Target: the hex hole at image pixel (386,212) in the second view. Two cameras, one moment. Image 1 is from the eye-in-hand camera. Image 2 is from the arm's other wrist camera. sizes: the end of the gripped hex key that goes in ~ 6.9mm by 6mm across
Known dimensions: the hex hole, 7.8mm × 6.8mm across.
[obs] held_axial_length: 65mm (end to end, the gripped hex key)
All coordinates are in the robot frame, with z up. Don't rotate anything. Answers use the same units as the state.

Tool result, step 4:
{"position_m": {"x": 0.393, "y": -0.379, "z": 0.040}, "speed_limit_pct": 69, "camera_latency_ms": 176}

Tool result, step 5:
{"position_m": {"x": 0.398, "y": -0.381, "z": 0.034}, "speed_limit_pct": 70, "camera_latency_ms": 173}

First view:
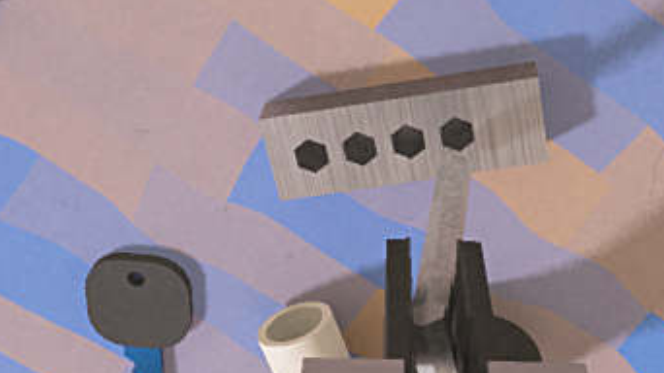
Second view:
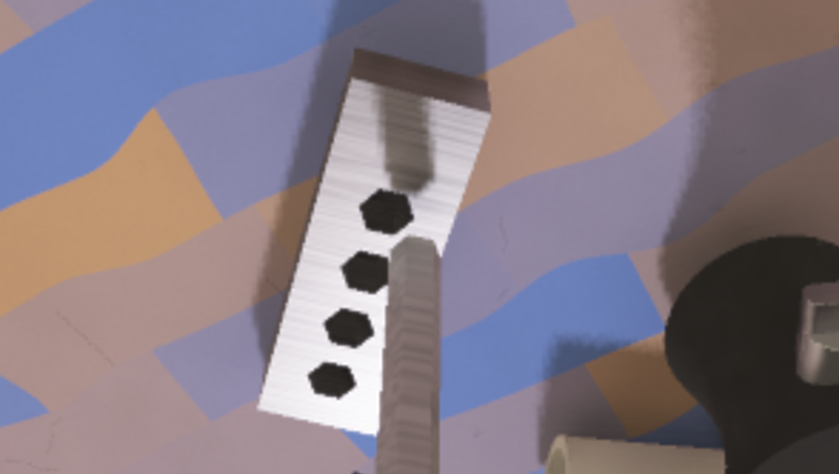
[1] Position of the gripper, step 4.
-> {"x": 0.393, "y": -0.379, "z": 0.040}
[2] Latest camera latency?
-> 173 ms
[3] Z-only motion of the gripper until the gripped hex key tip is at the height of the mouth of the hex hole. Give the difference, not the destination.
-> {"x": 0.000, "y": 0.000, "z": -0.006}
